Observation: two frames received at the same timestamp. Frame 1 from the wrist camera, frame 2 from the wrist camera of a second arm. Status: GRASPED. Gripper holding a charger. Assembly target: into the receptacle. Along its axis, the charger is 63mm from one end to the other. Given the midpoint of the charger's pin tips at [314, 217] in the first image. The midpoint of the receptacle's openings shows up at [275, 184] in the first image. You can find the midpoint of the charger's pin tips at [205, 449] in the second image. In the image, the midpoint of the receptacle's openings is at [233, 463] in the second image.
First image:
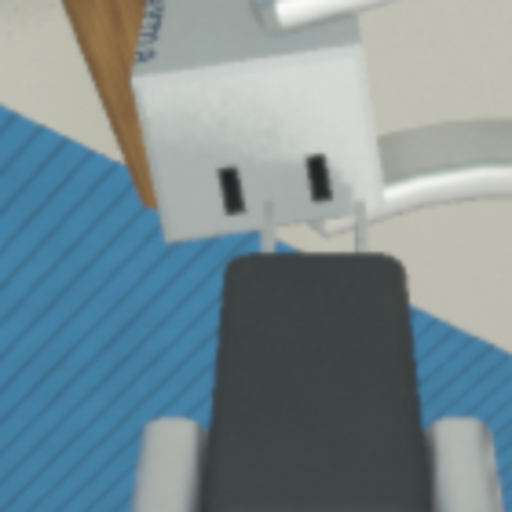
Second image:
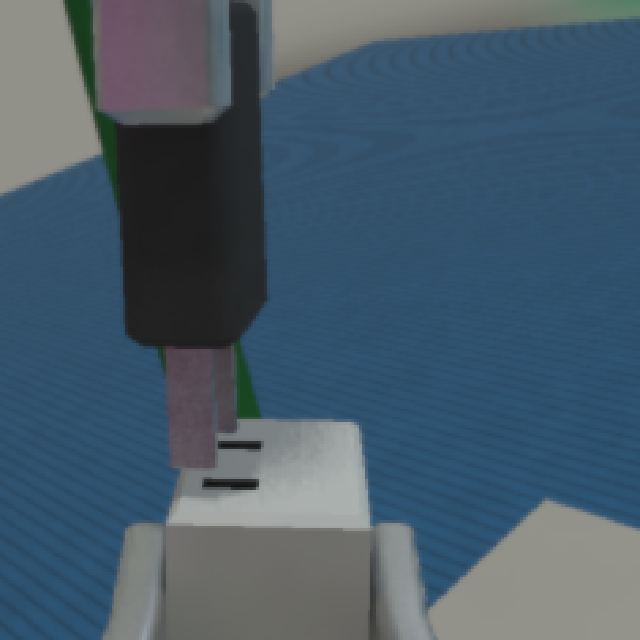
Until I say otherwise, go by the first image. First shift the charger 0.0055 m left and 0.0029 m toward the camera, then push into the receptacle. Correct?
Not yet. Swing the charger's back end 3° toward the camera, pivoting on its leading end. Roll it 8° counterclockwise, as seen from its back end. Then make that move, and push it straight in.
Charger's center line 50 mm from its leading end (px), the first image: [316, 484]
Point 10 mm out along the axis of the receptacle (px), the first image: [275, 222]
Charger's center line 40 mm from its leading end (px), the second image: [193, 169]
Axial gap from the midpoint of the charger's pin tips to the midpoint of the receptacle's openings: 0.0044 m
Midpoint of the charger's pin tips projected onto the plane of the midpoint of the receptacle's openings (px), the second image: [205, 479]
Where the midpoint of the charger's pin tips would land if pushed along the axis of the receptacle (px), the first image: [313, 201]
